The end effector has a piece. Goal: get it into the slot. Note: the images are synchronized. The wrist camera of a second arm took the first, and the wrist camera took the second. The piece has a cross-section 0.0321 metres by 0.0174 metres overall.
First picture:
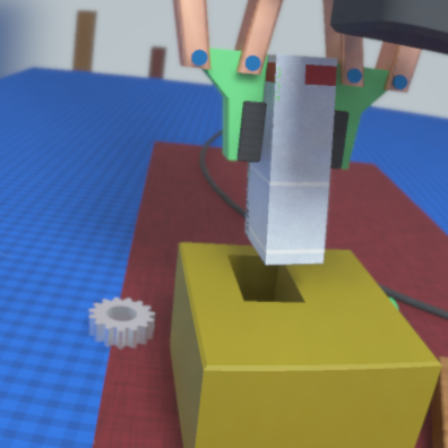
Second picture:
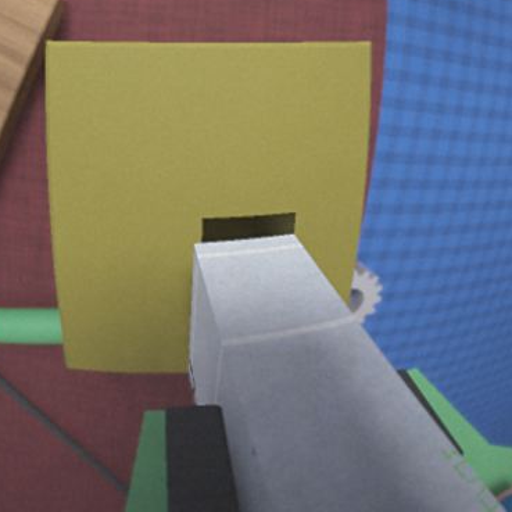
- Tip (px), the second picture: (238, 308)
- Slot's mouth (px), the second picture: (245, 285)
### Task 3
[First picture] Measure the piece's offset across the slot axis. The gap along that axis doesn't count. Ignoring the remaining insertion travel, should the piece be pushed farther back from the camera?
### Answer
Yes.
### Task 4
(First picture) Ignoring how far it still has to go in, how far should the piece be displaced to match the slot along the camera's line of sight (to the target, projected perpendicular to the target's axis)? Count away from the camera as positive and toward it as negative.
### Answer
+1.1 mm
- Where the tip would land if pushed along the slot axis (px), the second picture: (228, 278)
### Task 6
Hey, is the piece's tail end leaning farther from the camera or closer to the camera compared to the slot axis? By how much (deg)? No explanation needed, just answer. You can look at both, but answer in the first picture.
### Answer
Farther, 5°
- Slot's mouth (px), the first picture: (263, 277)
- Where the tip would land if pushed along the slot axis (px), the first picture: (276, 280)
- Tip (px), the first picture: (281, 247)
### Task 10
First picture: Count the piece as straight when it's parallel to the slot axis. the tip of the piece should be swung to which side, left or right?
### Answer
left
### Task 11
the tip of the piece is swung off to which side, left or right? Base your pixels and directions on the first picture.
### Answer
right
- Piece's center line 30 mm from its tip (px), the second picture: (286, 435)
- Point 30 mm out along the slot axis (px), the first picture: (277, 189)
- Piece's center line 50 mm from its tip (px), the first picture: (290, 88)
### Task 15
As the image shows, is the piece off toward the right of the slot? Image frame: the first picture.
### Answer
Yes
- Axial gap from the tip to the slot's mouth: 0.0116 m
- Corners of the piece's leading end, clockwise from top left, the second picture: (194, 243), (293, 233), (272, 356), (188, 366)
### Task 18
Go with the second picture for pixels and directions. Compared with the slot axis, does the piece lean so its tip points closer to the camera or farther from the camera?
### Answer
Closer
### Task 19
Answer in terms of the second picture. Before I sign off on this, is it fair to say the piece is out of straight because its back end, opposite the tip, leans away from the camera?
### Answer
Yes
